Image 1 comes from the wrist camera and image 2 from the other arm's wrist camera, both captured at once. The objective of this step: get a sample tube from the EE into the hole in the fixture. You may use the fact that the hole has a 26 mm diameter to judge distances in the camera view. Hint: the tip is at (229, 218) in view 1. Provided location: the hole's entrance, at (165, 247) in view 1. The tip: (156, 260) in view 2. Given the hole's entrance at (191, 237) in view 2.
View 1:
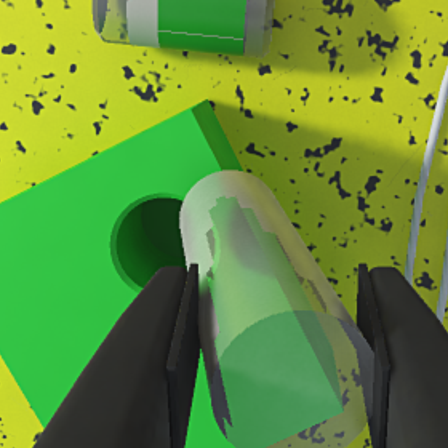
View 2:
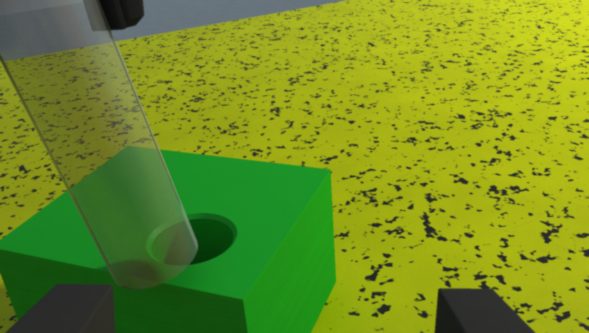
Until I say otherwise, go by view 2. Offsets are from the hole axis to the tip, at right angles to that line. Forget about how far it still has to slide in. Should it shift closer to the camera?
No

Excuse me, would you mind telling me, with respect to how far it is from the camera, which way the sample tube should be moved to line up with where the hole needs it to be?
Farther from the camera

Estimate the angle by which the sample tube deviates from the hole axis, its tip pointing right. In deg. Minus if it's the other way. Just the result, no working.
9.8

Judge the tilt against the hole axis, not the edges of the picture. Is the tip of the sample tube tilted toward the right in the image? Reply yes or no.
yes

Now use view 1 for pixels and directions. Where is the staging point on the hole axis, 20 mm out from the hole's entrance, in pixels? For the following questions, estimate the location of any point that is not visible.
(154, 265)

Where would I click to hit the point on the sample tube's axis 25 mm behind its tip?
(240, 246)

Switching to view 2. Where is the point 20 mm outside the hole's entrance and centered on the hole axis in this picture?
(181, 182)

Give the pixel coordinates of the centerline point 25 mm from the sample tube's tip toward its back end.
(123, 189)

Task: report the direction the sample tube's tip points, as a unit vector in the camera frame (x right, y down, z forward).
[0.23, 0.84, 0.50]

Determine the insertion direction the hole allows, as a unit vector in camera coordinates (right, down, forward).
[0.07, 0.88, 0.47]

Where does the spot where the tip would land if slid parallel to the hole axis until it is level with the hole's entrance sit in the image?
(159, 274)

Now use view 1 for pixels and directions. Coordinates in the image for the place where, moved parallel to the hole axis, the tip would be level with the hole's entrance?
(230, 214)

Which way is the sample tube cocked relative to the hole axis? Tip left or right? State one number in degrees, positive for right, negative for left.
-8.7

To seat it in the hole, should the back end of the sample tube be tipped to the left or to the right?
left
